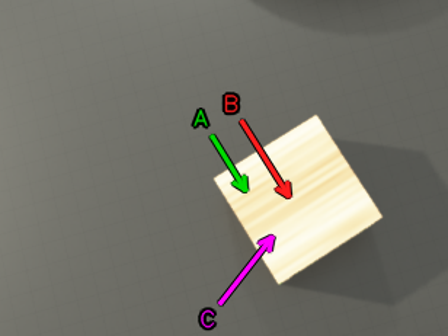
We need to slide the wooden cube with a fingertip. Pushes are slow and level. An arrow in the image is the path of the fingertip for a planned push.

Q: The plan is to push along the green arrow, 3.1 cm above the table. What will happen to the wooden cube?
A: It slides, and turns counterclockwise by about 15° (seen from above).
